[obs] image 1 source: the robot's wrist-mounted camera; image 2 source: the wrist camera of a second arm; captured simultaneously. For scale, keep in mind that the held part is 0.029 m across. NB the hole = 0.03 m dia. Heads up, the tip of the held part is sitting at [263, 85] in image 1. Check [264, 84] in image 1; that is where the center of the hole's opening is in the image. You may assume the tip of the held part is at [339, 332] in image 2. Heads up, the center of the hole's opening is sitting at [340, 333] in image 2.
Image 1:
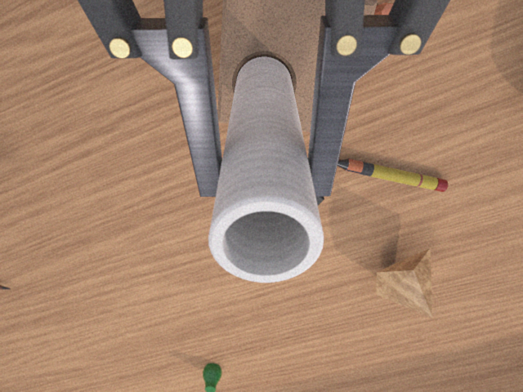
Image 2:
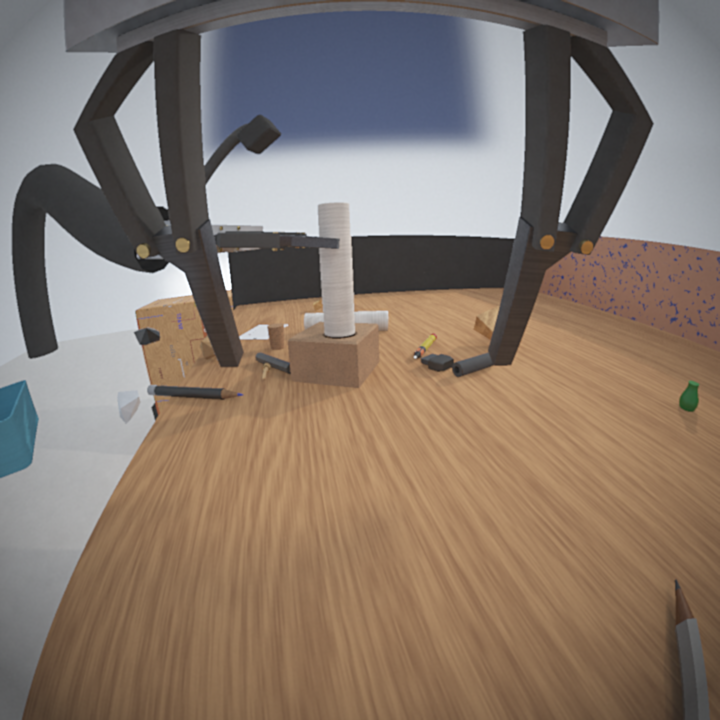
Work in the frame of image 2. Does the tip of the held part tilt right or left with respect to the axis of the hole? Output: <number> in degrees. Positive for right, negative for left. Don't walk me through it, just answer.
0
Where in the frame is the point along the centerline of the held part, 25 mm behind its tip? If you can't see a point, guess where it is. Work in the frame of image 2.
[338, 306]
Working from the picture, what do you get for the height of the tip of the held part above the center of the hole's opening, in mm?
1
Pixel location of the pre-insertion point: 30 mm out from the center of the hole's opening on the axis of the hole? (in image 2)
[338, 303]
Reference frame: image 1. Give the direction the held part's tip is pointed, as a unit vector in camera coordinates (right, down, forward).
[0.01, -0.56, 0.83]
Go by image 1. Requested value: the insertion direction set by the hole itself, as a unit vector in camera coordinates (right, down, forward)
[0.01, -0.56, 0.83]
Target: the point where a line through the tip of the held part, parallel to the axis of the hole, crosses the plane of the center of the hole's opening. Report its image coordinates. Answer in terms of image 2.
[339, 334]
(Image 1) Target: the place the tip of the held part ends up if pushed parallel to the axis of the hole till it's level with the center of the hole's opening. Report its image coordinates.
[263, 84]
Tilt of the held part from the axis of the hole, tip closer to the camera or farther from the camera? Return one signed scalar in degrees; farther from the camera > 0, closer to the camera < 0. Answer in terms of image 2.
0
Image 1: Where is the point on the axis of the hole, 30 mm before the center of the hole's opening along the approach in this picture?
[264, 105]
